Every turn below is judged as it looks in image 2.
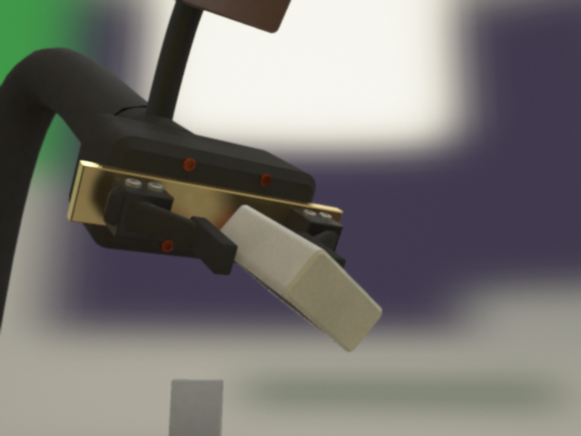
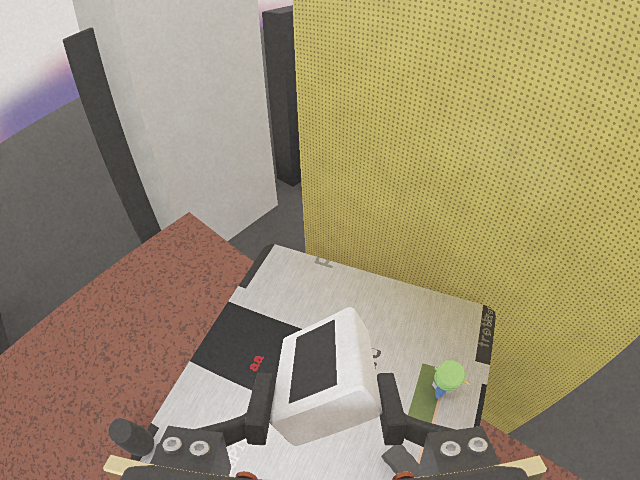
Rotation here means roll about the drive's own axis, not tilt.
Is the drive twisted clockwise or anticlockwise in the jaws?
anticlockwise
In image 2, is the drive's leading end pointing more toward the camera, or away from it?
away
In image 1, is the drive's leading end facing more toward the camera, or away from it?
toward
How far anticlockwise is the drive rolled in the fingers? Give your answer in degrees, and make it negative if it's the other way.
30.0
